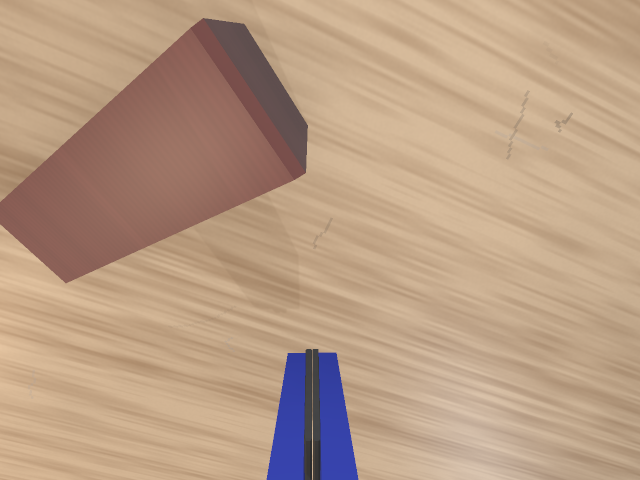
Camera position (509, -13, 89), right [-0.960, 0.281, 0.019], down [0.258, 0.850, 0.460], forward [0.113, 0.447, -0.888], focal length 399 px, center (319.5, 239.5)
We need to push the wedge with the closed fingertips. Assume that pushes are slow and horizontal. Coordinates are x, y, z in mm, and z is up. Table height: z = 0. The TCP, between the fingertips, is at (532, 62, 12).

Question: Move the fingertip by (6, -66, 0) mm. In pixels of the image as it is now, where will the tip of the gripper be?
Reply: (177, 132)

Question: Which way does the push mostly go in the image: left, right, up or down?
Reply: up

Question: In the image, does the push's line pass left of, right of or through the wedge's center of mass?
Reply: Right of it

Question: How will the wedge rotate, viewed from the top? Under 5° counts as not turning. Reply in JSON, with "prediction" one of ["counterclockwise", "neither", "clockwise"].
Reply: {"prediction": "counterclockwise"}
